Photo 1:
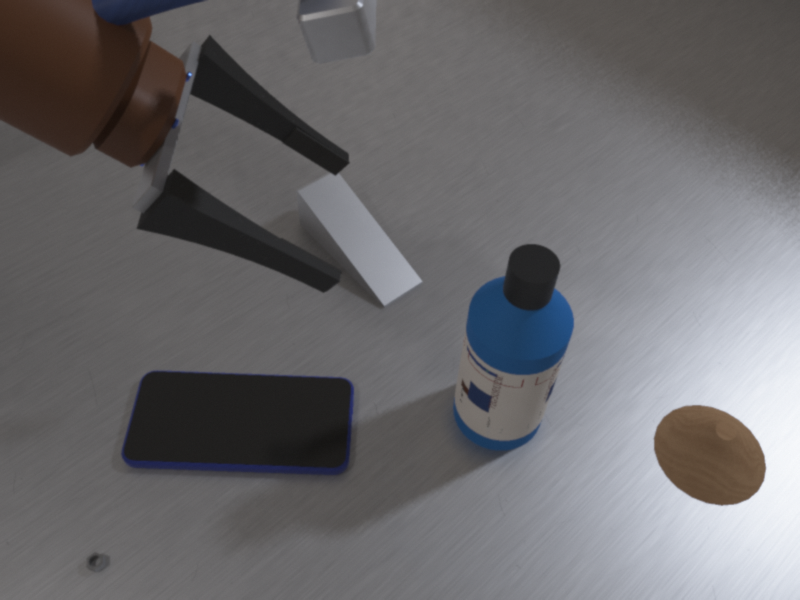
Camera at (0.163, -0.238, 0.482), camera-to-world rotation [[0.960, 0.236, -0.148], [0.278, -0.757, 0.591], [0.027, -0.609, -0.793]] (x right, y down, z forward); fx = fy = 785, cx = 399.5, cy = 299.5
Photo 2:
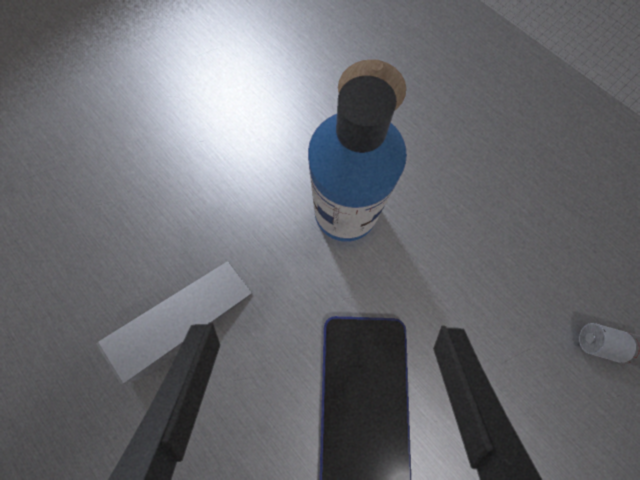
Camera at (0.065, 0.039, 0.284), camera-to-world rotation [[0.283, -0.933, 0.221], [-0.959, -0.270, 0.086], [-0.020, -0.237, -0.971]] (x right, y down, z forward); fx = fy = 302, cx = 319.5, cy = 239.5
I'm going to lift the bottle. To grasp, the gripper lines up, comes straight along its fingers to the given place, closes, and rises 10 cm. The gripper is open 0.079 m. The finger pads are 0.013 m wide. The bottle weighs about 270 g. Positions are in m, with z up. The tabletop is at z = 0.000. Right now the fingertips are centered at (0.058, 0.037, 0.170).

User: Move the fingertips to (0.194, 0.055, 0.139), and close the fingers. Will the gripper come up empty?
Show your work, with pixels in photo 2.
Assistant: Open fingertips: (291, 80) and (431, 79)
Their height above the table: 0.139 m
Way in: clear.
The fingers overlap it by 0.041 m from their tips.
Width at the pads: 0.027 m
Once gripped, the pads press on it head-on.
Weight: about 270 g
Center of mass: (351, 183)
The pads can hold that.
Answer: No

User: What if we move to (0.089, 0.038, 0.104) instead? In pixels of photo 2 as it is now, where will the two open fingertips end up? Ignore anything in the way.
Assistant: (273, 273) and (405, 275)

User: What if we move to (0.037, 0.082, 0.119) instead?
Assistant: (156, 341) and (307, 343)

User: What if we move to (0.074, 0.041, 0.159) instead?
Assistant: (230, 289) and (423, 292)

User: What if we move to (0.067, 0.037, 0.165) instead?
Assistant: (230, 310) and (436, 313)

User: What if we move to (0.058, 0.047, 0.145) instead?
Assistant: (214, 322) and (392, 325)

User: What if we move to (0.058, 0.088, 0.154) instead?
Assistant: (118, 295) and (302, 297)

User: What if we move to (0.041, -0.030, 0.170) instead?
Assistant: (386, 445) and (629, 450)
